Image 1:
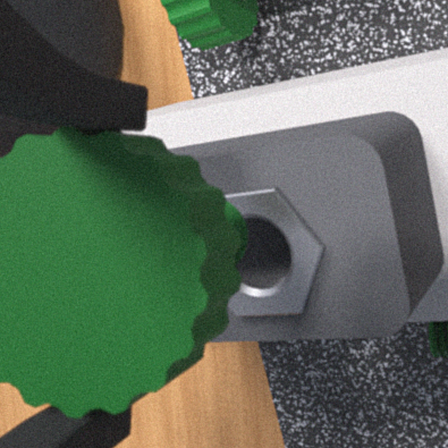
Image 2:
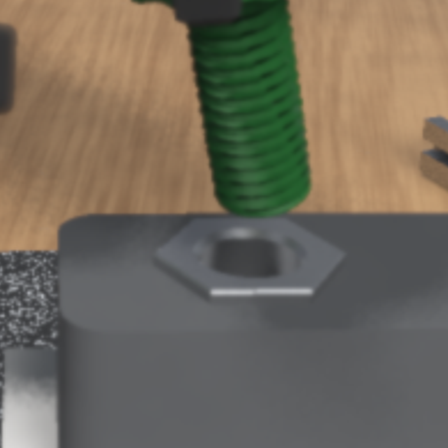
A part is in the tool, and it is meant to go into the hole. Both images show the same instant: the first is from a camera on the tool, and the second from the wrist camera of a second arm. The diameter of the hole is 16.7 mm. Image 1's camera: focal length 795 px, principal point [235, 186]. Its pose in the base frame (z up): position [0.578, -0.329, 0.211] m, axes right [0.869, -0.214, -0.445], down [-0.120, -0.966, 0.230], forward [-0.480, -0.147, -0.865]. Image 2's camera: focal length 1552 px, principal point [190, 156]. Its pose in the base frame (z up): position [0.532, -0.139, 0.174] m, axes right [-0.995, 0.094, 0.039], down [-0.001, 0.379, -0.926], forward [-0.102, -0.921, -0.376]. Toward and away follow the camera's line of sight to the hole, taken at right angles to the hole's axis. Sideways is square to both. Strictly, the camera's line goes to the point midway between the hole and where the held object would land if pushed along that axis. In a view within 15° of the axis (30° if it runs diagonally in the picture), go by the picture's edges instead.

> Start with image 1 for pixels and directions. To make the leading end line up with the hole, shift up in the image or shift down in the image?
down
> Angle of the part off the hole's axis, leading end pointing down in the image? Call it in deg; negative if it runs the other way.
5
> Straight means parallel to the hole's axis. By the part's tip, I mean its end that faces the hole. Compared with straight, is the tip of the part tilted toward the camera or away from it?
The tip is tilted 15° away from the camera.
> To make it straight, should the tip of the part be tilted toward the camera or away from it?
The tip should be tilted 15° toward the camera.
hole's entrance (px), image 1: [254, 255]
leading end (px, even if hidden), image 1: [211, 234]
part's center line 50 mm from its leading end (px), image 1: [99, 264]
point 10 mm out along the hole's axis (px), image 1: [233, 270]
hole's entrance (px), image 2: [250, 252]
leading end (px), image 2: [263, 190]
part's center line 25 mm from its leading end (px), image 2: [243, 54]
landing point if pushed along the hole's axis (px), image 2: [258, 277]
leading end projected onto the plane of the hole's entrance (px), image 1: [244, 215]
